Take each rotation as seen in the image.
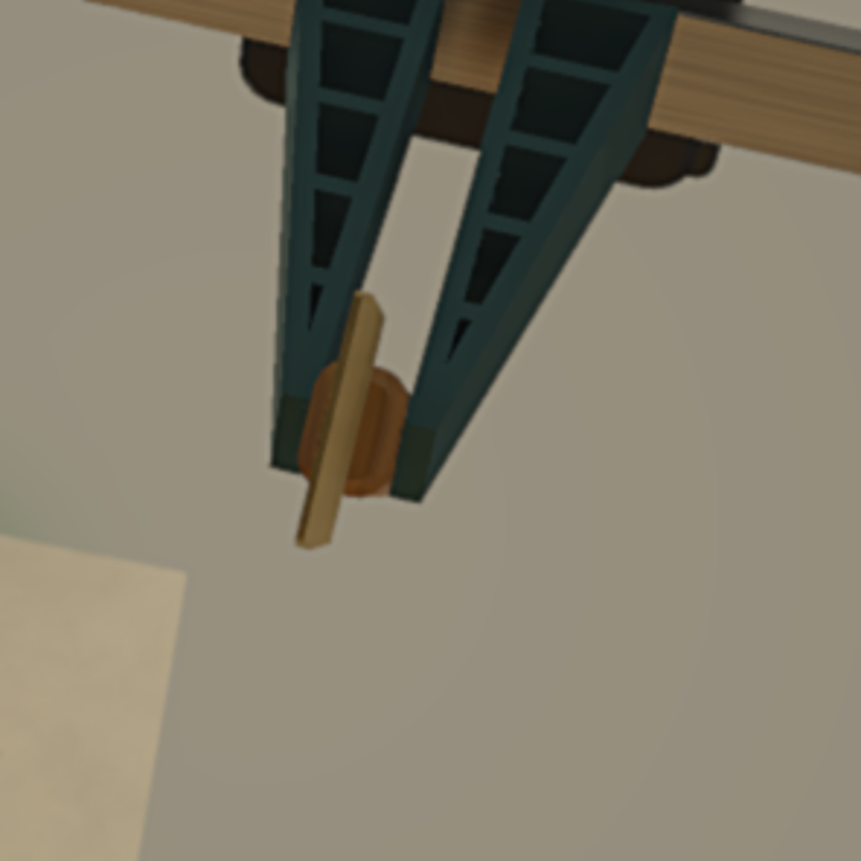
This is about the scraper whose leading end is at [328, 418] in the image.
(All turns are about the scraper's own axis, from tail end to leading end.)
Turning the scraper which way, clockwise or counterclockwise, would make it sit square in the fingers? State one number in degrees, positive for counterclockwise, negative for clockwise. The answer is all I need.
0
